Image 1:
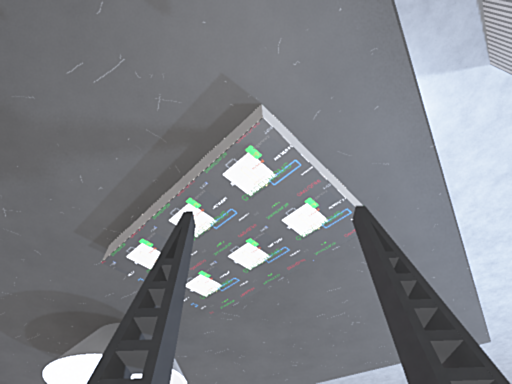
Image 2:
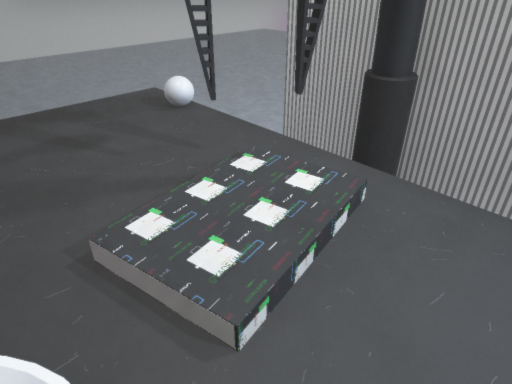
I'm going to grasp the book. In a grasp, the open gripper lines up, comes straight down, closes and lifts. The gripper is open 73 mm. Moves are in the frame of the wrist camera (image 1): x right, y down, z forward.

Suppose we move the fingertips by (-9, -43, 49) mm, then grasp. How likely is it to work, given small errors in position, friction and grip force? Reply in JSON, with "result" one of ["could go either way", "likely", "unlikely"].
{"result": "unlikely"}

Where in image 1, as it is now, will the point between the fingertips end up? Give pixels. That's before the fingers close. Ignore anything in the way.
(255, 140)

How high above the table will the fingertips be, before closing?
11 mm
